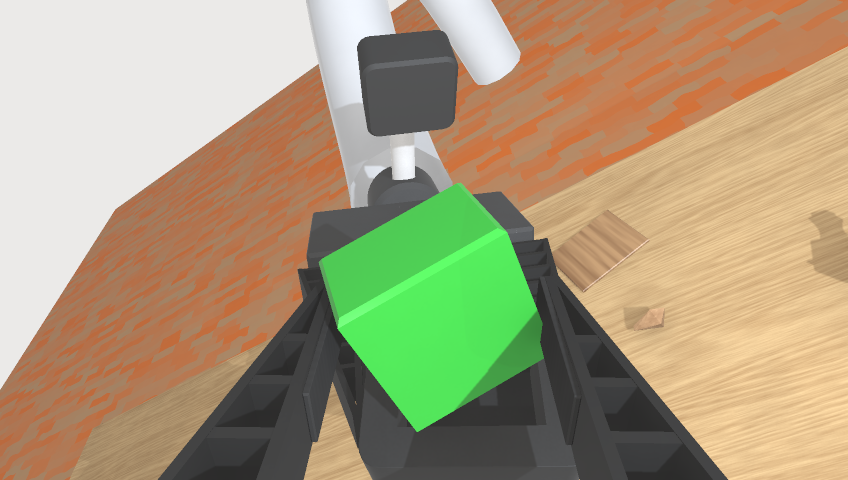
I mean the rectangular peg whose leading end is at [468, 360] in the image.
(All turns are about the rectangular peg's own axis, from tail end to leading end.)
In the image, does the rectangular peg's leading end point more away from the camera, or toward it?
away
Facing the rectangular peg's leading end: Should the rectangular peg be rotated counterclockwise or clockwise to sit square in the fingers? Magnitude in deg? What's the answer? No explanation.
21.6° counterclockwise
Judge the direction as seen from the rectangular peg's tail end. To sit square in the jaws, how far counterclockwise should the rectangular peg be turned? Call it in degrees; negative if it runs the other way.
-21.6
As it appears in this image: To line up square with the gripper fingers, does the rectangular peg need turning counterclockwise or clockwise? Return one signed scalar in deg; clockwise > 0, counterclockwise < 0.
21.6
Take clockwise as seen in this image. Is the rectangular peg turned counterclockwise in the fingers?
yes
